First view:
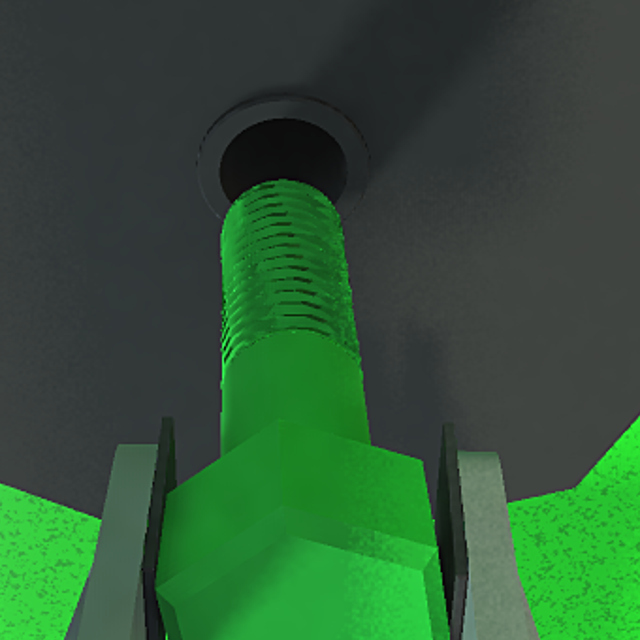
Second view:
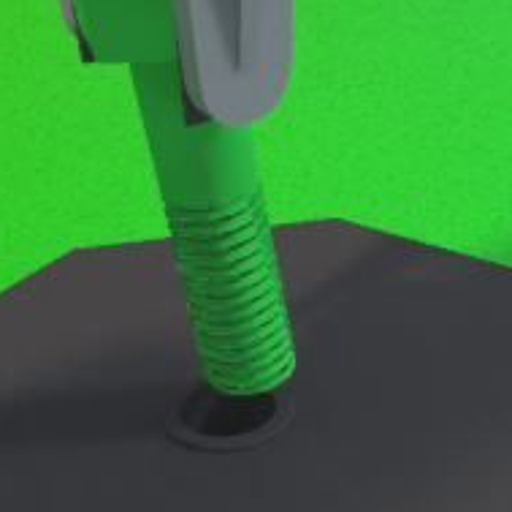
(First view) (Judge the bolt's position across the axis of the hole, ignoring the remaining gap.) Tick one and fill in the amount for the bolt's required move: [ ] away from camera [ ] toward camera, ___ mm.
Toward camera, 5.3 mm
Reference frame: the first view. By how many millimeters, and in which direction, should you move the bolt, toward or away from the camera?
5.3 mm toward the camera
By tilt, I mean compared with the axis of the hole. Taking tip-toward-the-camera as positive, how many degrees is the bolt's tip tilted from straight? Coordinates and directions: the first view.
-6 degrees
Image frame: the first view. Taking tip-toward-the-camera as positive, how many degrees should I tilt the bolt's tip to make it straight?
6 degrees
